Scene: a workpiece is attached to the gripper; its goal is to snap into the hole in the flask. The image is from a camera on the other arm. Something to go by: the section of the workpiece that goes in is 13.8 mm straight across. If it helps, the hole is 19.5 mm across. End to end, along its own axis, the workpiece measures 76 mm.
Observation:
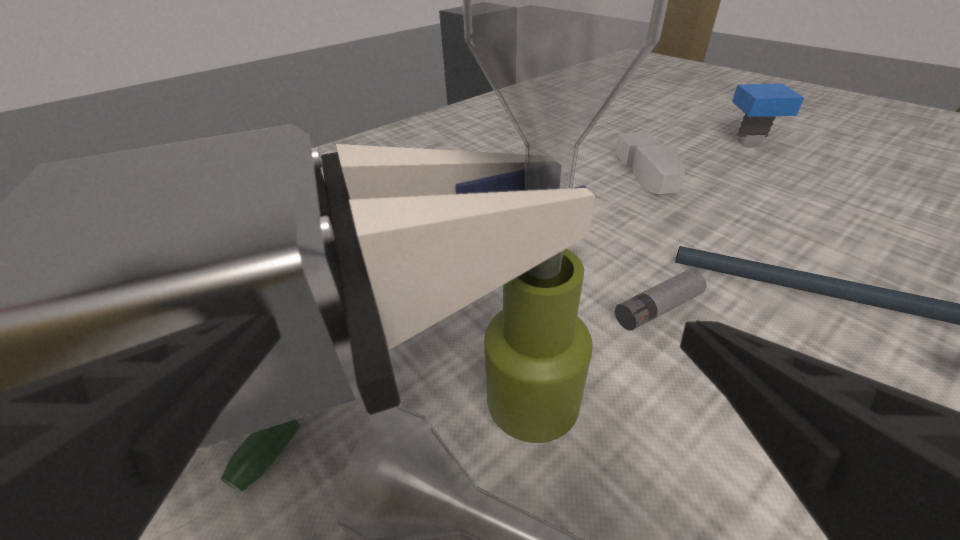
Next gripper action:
It's lined up and straight, so guide it straight in.

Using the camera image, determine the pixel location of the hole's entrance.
(543, 267)

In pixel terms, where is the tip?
(543, 267)

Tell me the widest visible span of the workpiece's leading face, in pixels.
35 px

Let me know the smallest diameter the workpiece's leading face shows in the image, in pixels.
22 px

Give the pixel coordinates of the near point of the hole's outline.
(541, 287)

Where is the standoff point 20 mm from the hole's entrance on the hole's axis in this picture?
(547, 214)

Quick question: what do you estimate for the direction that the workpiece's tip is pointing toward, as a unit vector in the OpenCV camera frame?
[0.04, 0.76, 0.65]

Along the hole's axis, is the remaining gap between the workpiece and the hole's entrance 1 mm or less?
Yes

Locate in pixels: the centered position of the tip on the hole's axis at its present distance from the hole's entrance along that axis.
(543, 266)

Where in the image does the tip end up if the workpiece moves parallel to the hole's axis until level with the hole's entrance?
(542, 267)
